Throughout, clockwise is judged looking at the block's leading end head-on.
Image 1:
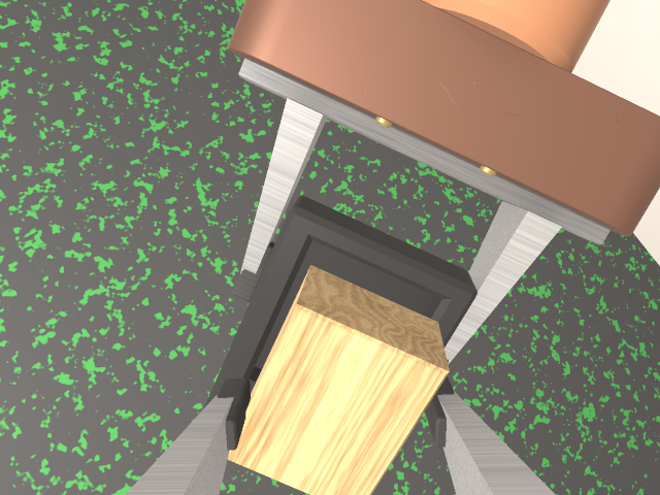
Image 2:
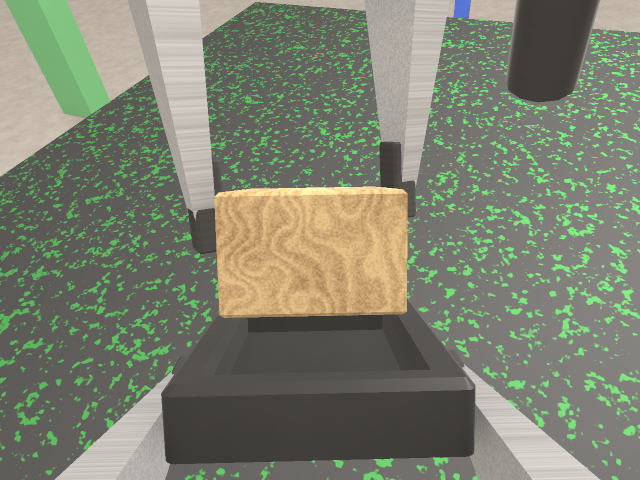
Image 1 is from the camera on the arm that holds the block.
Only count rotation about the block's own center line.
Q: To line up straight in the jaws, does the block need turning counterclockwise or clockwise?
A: clockwise
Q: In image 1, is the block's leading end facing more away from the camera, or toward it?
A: away
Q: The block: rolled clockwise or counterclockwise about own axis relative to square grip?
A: counterclockwise
